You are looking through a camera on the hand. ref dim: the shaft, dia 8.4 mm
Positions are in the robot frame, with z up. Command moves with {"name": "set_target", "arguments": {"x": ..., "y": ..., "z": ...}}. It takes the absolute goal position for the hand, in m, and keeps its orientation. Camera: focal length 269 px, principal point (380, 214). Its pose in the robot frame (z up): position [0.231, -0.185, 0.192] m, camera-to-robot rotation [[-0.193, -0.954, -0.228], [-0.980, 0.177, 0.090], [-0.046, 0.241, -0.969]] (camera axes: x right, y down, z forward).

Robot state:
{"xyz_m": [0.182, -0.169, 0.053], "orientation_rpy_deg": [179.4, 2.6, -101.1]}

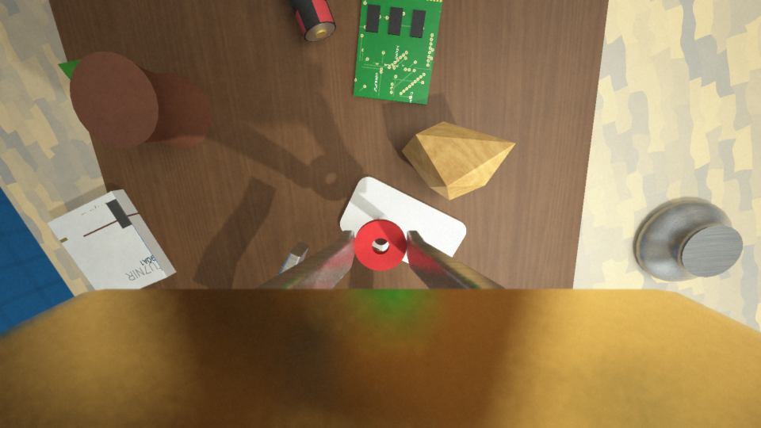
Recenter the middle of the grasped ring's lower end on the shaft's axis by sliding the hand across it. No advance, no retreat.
{"name": "set_target", "arguments": {"x": 0.182, "y": -0.169, "z": 0.053}}
